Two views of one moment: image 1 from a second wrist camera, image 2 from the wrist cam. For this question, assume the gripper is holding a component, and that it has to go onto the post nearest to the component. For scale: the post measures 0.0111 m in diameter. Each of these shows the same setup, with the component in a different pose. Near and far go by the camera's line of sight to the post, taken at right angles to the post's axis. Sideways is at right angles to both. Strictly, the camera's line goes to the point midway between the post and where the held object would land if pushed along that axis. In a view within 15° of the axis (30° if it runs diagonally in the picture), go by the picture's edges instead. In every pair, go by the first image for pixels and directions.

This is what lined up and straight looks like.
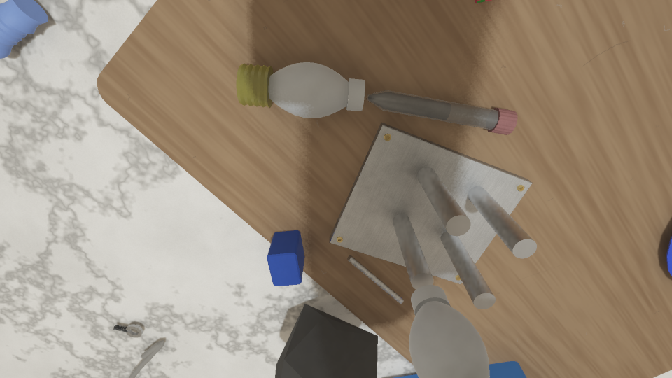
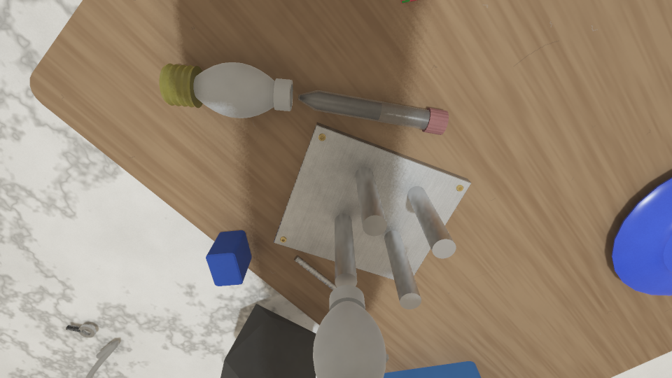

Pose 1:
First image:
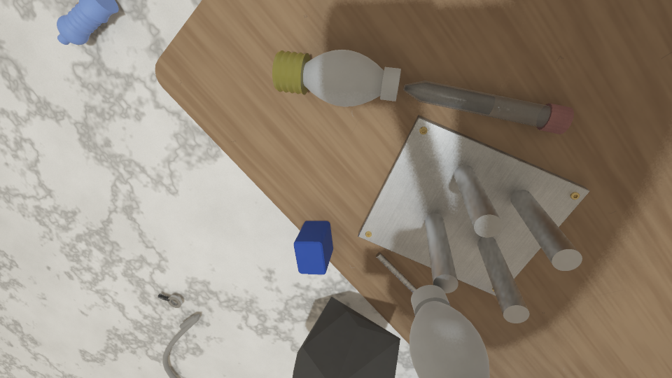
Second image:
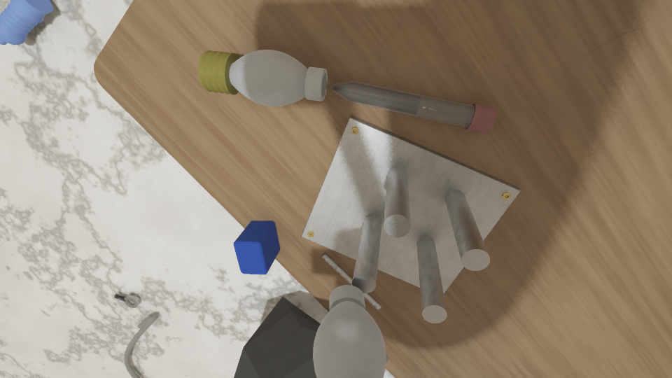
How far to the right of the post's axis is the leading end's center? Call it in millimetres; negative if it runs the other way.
-8.7
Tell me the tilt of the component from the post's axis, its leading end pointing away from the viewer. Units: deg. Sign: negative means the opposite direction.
-3
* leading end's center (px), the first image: [428, 297]
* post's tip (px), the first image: [445, 283]
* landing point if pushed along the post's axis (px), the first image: [427, 292]
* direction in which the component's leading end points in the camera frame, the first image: [0.00, -0.43, 0.90]
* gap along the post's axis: 3.5 mm
